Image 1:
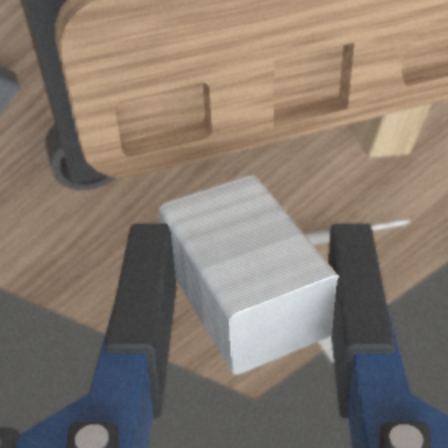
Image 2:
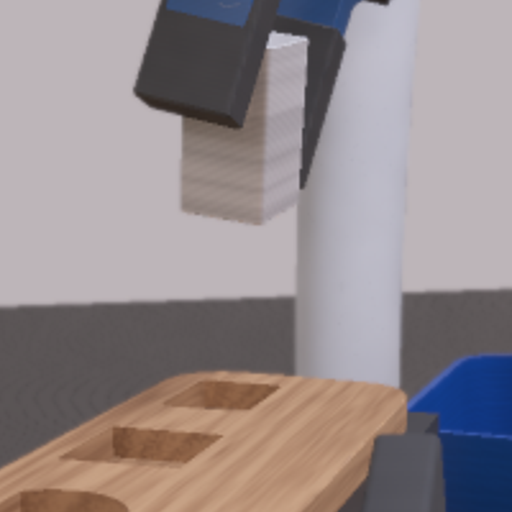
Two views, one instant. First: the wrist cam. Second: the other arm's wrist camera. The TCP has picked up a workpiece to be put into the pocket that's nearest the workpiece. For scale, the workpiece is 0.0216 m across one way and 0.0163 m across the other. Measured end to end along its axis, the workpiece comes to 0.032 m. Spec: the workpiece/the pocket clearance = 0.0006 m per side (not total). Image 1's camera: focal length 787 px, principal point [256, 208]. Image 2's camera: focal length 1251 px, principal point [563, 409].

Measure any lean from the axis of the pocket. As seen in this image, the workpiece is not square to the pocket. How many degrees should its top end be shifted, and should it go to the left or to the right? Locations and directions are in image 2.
3 degrees, to the left

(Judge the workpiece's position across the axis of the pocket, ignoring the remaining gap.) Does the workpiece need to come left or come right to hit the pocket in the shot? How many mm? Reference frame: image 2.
Left, 3.7 mm

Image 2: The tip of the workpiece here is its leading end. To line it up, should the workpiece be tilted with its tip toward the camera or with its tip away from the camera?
Tilt it 9° with its tip toward the camera.

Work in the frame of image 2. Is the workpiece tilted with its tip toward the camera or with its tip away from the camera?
It's tilted 9° with its tip away from the camera.

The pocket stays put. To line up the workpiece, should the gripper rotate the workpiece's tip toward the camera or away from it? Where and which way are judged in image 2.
Rotate the tip 9° toward the camera.
